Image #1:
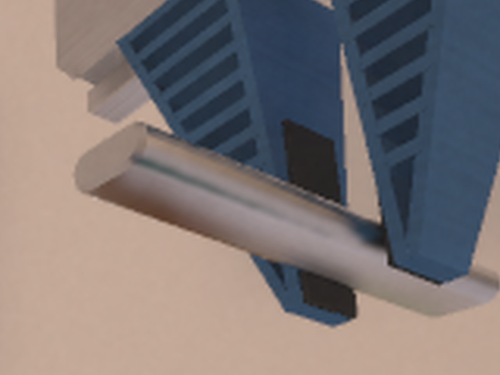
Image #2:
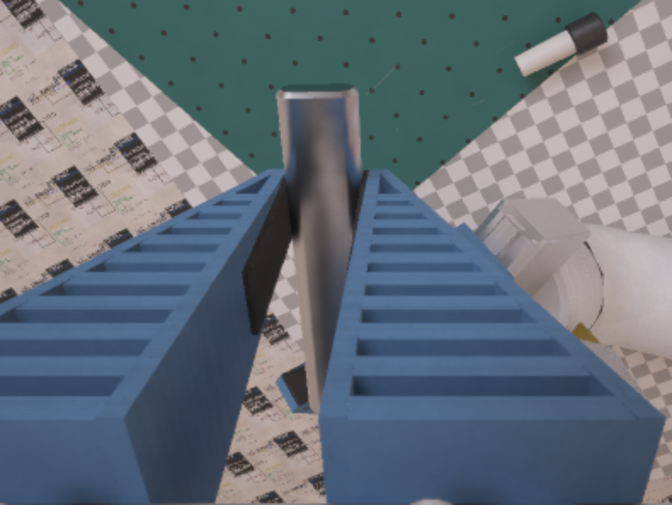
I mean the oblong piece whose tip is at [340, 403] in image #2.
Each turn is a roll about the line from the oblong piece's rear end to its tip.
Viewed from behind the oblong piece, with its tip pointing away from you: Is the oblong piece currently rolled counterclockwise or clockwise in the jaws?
counterclockwise

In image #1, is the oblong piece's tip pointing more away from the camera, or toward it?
toward
